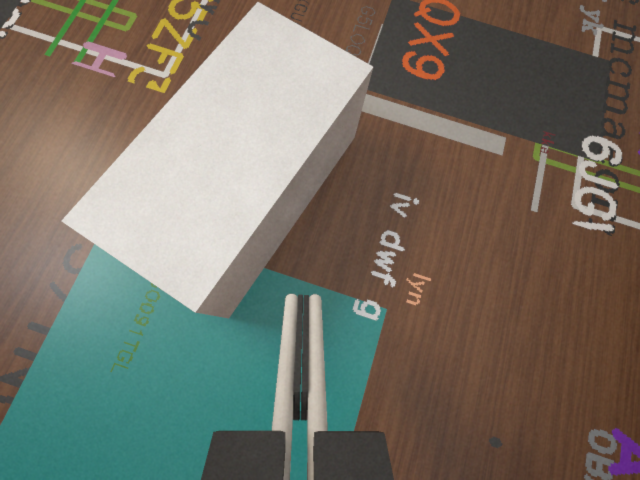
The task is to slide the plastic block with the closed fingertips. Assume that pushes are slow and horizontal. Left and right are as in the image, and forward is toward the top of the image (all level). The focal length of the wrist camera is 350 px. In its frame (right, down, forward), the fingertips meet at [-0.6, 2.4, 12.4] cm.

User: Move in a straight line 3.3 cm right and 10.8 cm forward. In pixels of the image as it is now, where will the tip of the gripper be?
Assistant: [381, 57]

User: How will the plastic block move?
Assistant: It slides along with almost no turn.

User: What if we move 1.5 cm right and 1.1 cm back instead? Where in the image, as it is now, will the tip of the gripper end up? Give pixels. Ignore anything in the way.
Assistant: [344, 339]

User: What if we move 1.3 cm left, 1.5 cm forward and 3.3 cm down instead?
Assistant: [275, 279]
